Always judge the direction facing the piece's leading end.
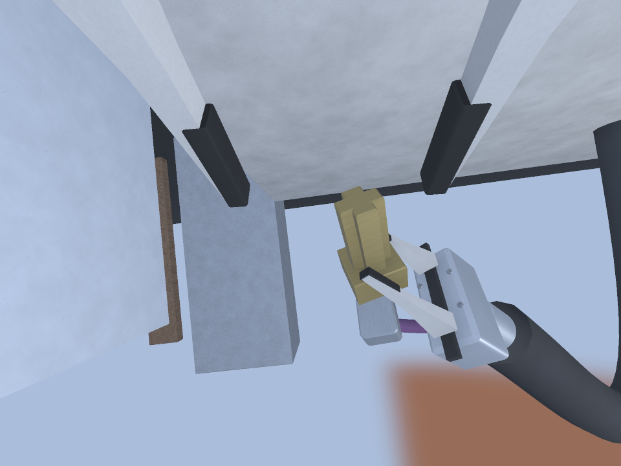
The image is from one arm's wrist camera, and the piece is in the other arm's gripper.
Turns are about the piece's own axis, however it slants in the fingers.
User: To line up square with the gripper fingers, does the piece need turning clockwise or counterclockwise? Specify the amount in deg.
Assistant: 19° clockwise

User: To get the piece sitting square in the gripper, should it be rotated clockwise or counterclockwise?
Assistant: clockwise
